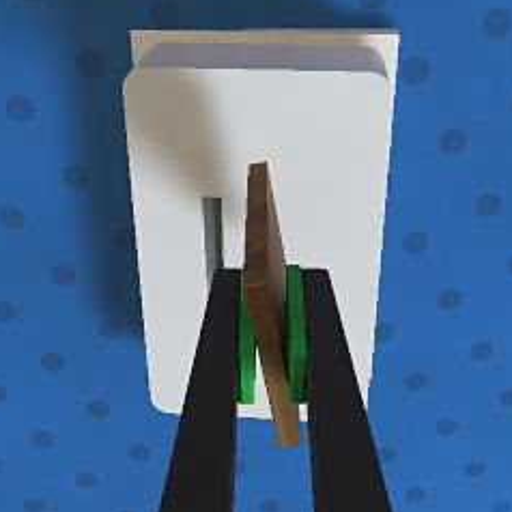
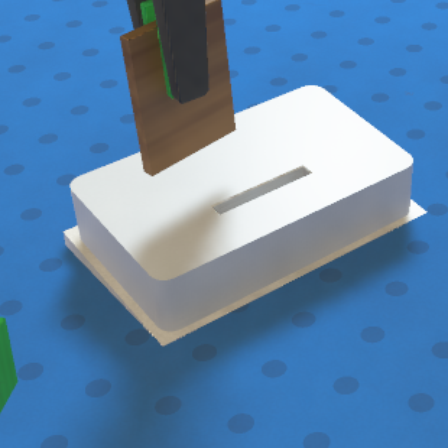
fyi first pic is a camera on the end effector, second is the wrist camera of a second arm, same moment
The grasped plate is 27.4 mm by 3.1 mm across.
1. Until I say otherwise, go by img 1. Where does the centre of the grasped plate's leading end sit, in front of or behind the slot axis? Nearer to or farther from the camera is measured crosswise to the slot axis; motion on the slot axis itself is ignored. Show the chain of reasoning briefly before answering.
Img 1: leading end at (271, 233), slot at (213, 261)
Img 2: leading end at (191, 150), slot at (262, 189)
Let g be the gap along the axis, d the offset away from img 1's camera, and s the offset to the right in img 1
s ≈ 9.5 mm
In img 1 it looks -7.3 mm out along the axis: 0.54 g + 0.84 d - 0.05 s = -7.3
In img 2 it looks 10.4 mm out along the axis: 0.78 g + 0.23 d + 0.58 s = 10.4
Solving: g = 10.7 mm, d = -15.0 mm
Answer: in front

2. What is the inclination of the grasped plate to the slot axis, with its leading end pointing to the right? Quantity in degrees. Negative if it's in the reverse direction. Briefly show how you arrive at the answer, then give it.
Leading end at (271, 233)
30 mm back along its center line: (273, 338)
If it were straight, that would be at (257, 337)
The difference has a component of 15.4 px to the right
At about 7.17 px/mm, that's 15.4 / 7.17 = 2.1 mm
Its rear end leans asin(2.1 / 30) = 4° that way, so its leading end points to the left
Answer: -4

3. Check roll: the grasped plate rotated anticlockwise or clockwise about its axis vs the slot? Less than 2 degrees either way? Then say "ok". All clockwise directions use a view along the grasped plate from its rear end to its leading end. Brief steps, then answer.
Across its leading end, its midline runs from (262, 234) to (280, 231)
Matched to the slot, that would run from (262, 233) to (280, 233)
So it's rolled about 10° anticlockwise
Answer: anticlockwise

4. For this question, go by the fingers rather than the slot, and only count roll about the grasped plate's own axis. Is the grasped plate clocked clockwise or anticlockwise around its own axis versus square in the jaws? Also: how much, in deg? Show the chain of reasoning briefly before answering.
Across its leading end, its midline runs from (262, 234) to (280, 231)
Square in the fingers, that would run from (262, 233) to (280, 233)
So it's rolled about 10° anticlockwise
Answer: anticlockwise, 10 degrees

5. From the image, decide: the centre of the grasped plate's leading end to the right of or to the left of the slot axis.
right

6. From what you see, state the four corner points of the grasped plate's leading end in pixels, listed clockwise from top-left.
(248, 163), (266, 160), (292, 295), (275, 298)

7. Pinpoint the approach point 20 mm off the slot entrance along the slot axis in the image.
(198, 321)

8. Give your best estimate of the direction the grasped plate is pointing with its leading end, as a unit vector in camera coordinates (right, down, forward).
[0.00, -0.46, 0.89]

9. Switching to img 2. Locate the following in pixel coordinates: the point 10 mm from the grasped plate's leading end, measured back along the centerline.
(186, 116)

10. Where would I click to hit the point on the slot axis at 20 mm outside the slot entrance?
(259, 125)

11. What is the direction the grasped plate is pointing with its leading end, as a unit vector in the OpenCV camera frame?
[0.00, 0.79, 0.61]

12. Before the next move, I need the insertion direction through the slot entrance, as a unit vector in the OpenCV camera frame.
[-0.05, 0.75, 0.66]

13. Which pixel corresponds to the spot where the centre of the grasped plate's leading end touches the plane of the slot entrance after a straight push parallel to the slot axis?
(194, 183)

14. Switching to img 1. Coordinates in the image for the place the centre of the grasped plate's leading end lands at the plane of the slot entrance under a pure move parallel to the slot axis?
(275, 205)
